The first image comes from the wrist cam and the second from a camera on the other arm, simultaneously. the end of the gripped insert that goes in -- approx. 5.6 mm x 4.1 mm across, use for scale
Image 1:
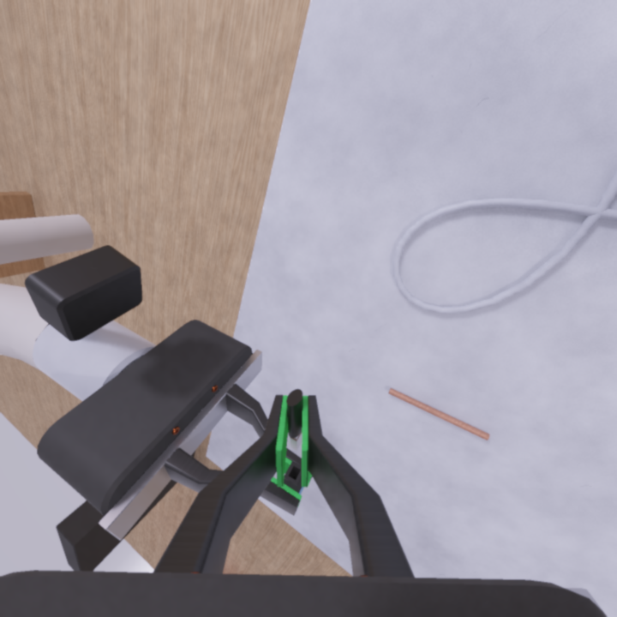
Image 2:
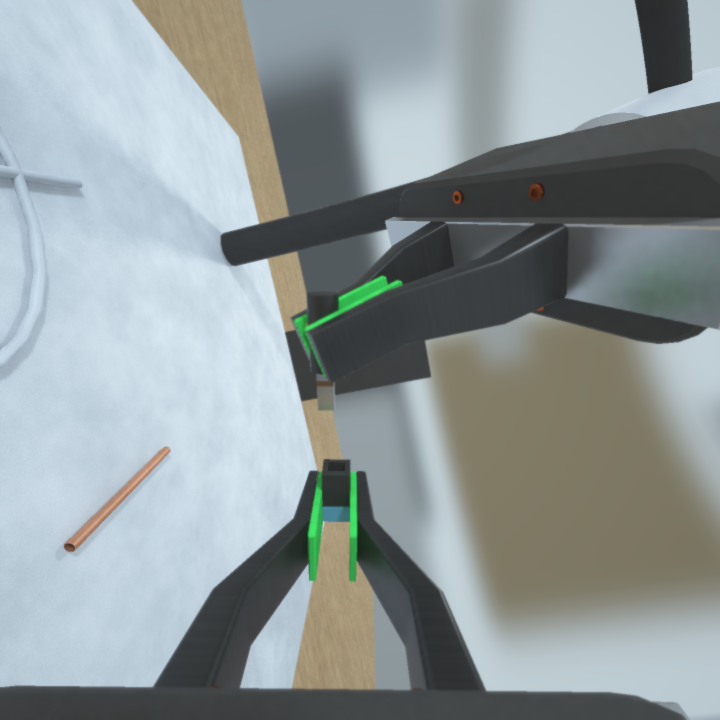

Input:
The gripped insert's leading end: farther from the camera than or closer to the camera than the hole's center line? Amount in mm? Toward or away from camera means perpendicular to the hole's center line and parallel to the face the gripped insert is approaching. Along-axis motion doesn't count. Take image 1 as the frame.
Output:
farther, 3.1 mm

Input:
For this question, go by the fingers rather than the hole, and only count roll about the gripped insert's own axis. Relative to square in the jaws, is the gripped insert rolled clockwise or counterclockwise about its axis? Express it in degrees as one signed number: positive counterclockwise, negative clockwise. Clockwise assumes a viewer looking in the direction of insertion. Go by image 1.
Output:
-28

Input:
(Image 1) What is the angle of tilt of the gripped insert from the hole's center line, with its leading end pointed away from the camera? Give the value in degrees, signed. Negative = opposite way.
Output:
-1

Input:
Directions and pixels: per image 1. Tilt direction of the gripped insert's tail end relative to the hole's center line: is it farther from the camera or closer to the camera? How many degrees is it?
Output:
farther, 1°

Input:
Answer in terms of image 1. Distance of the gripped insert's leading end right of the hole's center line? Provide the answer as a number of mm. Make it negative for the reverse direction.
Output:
1.3

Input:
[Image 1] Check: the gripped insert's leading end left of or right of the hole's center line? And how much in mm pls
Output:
right, 1.3 mm

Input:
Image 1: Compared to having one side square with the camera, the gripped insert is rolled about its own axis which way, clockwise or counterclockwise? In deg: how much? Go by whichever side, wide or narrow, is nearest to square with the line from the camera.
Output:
clockwise, 32°
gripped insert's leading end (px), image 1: (296, 444)
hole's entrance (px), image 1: (294, 472)
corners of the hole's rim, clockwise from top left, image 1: (293, 465), (300, 469), (295, 480), (288, 476)
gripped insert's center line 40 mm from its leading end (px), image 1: (294, 397)
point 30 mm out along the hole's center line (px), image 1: (293, 446)
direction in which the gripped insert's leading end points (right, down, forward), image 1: [0.01, 0.81, 0.59]
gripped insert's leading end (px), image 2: (326, 407)
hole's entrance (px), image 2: (336, 466)
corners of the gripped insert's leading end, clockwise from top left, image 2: (319, 404), (335, 404), (334, 410), (317, 410)
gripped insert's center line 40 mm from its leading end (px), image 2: (322, 293)
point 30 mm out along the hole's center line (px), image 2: (336, 396)
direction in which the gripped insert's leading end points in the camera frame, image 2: [0.00, 0.92, 0.39]
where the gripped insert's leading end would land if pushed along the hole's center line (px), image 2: (327, 467)
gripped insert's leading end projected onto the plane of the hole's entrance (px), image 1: (296, 466)

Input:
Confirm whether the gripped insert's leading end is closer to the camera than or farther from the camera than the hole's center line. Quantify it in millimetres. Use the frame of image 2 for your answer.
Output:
closer, 0.2 mm
